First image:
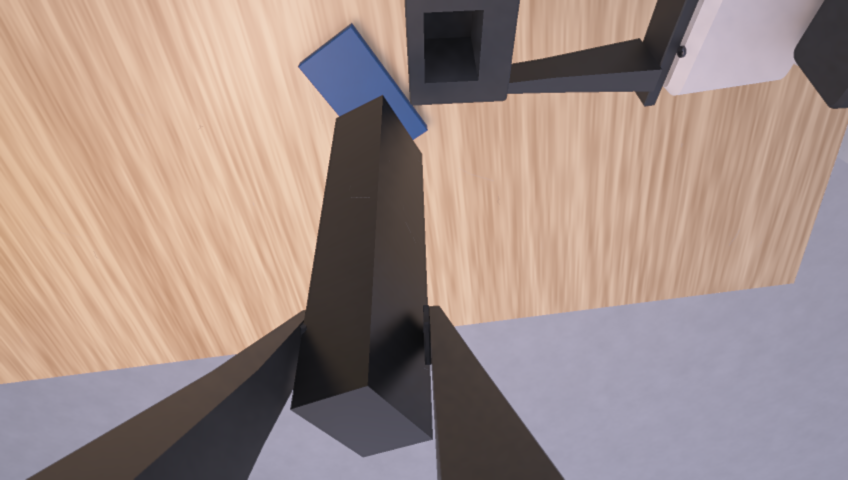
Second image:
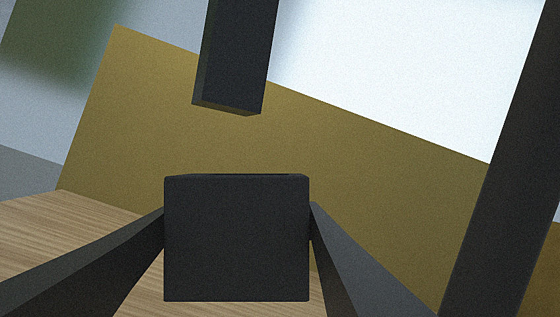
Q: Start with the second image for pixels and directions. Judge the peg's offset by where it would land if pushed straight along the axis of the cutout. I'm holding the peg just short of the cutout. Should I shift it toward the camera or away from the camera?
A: I should shift it toward the camera.
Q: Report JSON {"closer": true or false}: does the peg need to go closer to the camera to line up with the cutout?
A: {"closer": true}
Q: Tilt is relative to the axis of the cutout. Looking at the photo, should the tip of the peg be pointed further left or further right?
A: It should be pointed further right.
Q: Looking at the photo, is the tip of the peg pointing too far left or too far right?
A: It's pointing too far left.
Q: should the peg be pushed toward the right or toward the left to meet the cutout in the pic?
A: toward the right
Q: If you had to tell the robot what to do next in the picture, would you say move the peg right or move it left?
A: I'd say move it right.
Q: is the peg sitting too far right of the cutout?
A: no
